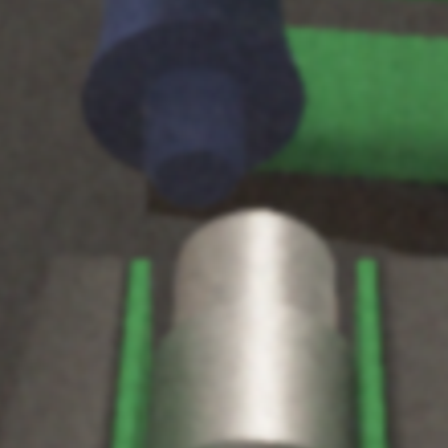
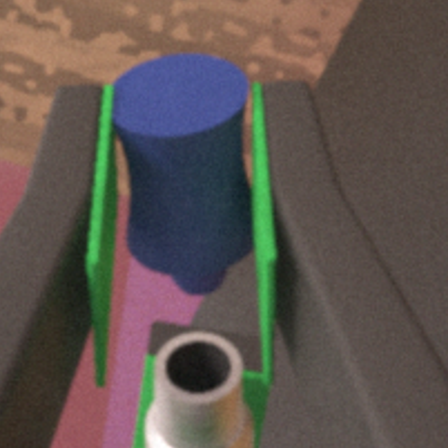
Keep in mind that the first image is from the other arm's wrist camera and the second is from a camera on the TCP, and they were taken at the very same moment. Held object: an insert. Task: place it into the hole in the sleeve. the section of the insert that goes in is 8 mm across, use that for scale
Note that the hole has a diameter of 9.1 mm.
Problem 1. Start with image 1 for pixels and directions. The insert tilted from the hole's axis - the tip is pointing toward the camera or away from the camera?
Away
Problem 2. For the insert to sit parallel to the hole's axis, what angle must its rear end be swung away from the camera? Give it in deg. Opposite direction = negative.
5
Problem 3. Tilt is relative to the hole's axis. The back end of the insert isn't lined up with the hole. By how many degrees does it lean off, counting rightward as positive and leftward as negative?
-3°
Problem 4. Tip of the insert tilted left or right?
Right
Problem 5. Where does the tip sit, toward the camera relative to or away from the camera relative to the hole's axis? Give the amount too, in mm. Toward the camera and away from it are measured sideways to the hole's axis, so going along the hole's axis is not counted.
0 mm
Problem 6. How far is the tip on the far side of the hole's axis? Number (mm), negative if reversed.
0
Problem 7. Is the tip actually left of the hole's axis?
Yes
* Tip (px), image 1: (195, 178)
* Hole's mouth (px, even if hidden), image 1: (255, 273)
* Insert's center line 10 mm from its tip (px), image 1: (194, 87)
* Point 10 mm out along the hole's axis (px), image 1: (256, 182)
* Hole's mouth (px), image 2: (198, 366)
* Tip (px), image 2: (200, 279)
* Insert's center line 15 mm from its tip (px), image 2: (188, 186)
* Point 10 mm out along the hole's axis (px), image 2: (197, 309)
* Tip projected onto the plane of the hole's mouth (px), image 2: (201, 338)
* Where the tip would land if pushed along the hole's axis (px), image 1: (190, 274)
